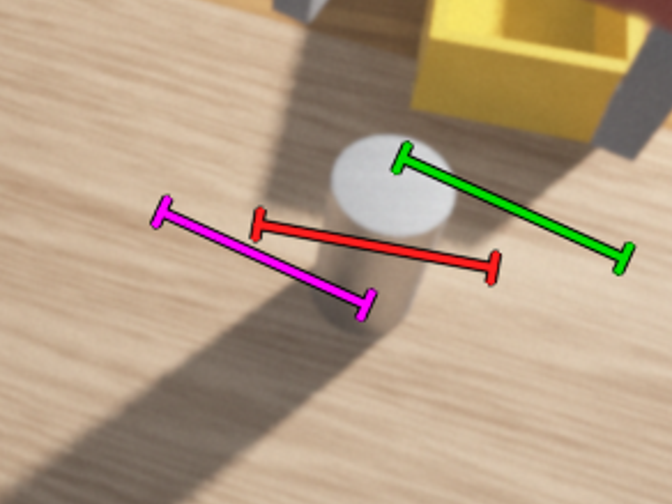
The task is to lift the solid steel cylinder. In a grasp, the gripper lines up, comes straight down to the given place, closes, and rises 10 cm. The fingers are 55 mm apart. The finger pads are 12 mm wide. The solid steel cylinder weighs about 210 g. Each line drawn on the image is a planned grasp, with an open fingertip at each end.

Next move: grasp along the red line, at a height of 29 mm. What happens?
It's held firmly, and lifts cleanly.
